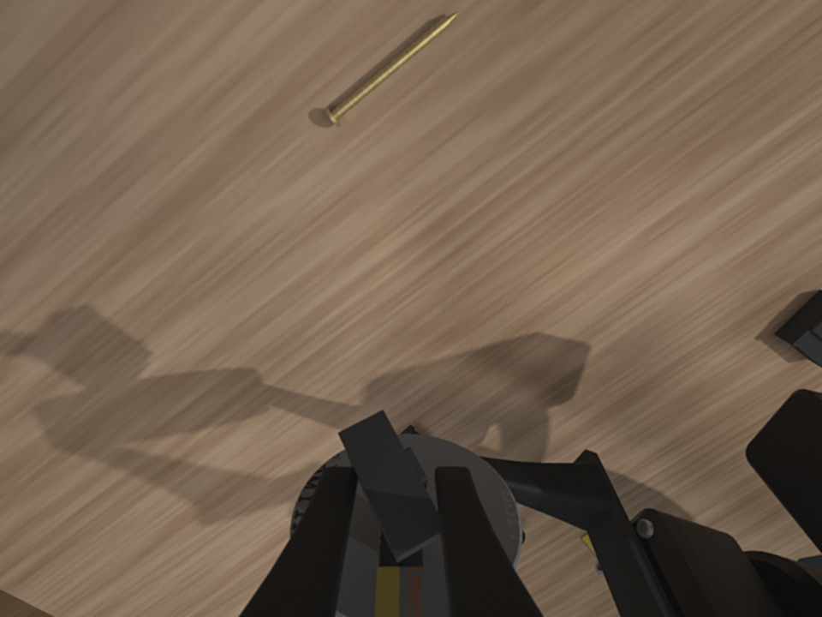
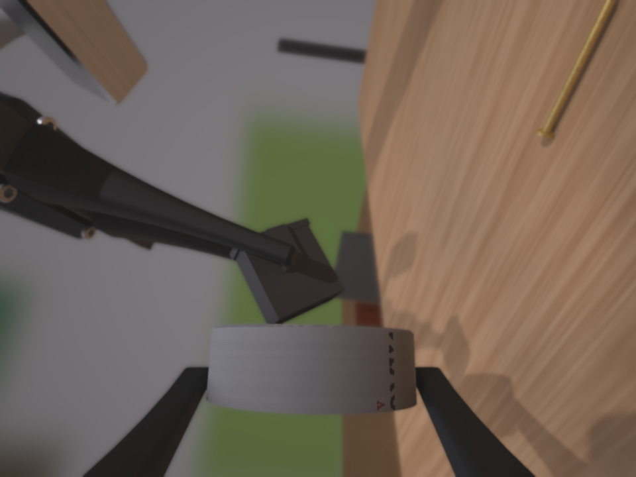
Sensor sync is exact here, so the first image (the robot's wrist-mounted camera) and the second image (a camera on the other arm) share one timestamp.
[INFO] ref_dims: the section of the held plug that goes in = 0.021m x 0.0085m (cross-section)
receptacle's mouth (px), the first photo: (400, 519)
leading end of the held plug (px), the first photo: (391, 502)
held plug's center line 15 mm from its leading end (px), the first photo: (390, 488)
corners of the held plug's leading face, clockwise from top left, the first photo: (351, 467), (387, 448), (434, 540), (397, 563)
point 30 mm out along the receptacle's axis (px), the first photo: (401, 412)
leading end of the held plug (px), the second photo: (308, 309)
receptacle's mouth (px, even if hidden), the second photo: (307, 330)
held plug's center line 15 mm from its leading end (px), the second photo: (282, 261)
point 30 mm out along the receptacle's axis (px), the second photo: (310, 219)
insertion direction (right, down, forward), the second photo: [-0.02, 0.96, -0.27]
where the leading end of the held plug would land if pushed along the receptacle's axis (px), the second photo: (307, 330)
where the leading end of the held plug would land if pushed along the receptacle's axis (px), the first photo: (392, 520)
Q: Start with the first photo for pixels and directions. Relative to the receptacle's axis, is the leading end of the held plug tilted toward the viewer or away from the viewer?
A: away
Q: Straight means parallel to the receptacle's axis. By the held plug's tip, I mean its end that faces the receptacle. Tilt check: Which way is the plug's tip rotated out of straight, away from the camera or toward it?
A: The tip is rotated 30° away from the camera.
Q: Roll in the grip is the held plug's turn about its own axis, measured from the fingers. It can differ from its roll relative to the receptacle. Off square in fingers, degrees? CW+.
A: -28°
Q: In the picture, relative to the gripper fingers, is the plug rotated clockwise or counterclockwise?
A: It's rotated counterclockwise.
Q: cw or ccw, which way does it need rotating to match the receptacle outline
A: cw
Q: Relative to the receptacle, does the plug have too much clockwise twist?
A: No.
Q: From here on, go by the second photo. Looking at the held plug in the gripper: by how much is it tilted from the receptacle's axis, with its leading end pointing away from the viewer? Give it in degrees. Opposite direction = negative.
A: -2
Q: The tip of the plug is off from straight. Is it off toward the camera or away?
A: toward
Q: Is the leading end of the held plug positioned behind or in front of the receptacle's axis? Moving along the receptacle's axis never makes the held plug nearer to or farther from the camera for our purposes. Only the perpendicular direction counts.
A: behind
